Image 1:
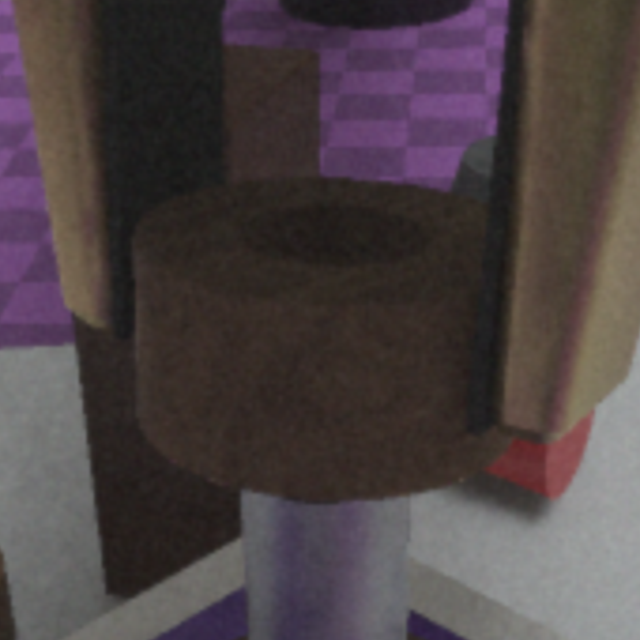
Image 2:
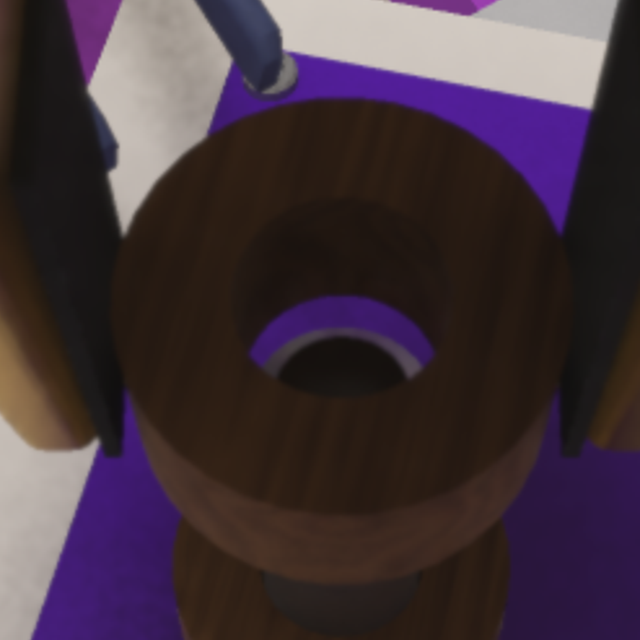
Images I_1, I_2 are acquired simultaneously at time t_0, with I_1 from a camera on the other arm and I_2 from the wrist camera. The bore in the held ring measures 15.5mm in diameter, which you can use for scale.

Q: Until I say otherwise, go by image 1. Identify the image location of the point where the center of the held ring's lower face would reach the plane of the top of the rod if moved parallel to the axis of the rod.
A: x=325, y=436
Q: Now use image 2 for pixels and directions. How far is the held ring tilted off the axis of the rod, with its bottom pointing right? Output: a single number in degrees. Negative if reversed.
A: 0
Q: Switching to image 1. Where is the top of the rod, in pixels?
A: x=324, y=437
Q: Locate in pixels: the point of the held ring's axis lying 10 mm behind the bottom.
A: x=331, y=304
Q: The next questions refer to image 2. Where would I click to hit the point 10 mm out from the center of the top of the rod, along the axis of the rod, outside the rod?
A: x=342, y=329
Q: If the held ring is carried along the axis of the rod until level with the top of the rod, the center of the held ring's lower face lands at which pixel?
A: x=341, y=398
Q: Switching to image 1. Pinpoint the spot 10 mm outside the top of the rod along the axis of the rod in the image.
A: x=322, y=332
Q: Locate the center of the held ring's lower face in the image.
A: x=325, y=415
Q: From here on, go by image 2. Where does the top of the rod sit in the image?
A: x=342, y=395
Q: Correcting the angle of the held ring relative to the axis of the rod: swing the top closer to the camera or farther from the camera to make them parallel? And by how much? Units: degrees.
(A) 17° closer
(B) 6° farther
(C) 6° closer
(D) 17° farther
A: B
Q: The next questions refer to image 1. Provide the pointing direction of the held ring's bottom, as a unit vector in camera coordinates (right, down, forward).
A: [-0.01, 0.85, 0.52]
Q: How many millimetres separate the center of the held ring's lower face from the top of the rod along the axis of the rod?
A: 2.0 mm
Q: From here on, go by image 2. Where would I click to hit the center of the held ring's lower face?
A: x=342, y=385
